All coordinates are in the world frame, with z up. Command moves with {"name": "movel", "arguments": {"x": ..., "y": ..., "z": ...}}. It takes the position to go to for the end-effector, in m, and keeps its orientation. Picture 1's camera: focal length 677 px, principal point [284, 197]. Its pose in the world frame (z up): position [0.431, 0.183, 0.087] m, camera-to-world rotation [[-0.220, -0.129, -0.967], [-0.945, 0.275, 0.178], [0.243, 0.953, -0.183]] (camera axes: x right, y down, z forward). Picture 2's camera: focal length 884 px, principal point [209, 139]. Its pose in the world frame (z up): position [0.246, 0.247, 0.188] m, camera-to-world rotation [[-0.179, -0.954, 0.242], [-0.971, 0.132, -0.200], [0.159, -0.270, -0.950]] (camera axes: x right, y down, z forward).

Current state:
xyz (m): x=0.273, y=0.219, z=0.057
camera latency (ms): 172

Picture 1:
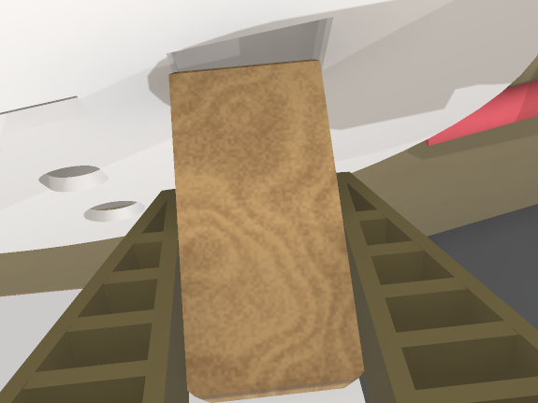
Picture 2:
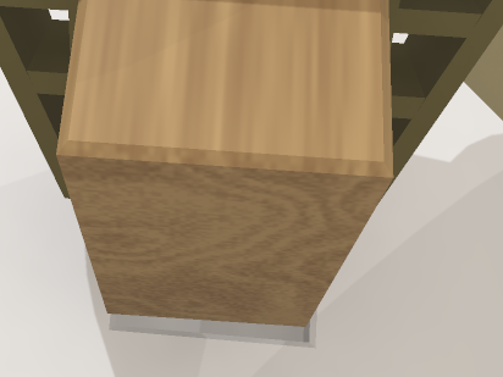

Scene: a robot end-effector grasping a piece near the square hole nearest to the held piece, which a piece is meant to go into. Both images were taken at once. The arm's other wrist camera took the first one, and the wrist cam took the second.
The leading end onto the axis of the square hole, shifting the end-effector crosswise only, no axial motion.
{"name": "movel", "arguments": {"x": 0.272, "y": 0.216, "z": 0.057}}
